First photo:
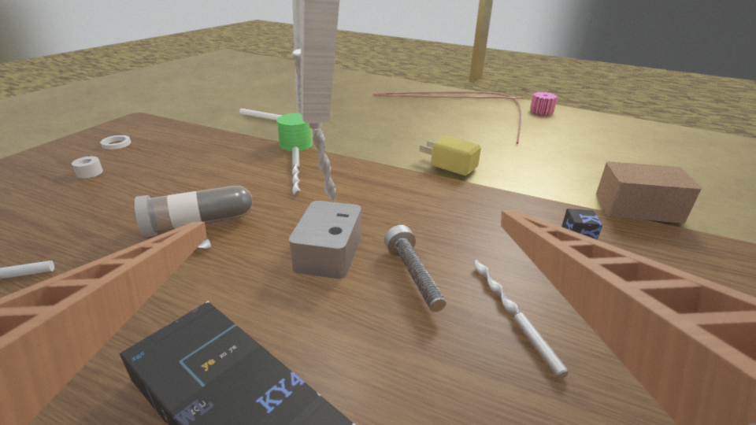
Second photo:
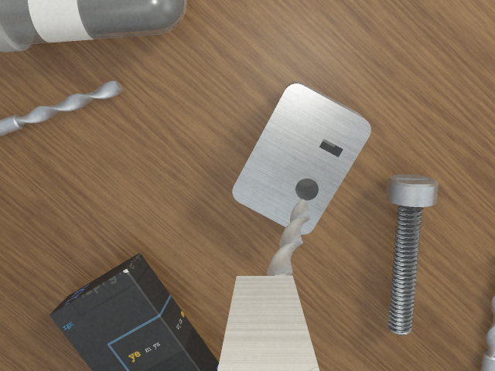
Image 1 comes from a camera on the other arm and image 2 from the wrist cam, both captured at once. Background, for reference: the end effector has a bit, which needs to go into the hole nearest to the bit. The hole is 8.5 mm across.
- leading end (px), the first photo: [331, 197]
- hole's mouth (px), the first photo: [335, 230]
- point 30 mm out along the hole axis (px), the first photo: [333, 187]
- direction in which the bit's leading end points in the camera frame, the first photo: [0.10, 0.73, 0.67]
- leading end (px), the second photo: [304, 208]
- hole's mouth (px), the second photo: [307, 189]
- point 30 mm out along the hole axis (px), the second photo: [308, 213]
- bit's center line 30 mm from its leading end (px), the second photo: [286, 253]
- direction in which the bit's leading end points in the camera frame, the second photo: [0.26, -0.37, 0.89]
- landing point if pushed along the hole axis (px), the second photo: [303, 189]
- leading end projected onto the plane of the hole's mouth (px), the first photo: [333, 231]
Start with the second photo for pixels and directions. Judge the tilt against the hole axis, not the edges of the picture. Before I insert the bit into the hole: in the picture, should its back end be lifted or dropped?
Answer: Lifted
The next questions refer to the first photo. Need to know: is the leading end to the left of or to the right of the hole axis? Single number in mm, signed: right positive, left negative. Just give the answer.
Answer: -1.3
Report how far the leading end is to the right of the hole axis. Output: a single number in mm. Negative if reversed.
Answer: -1.3
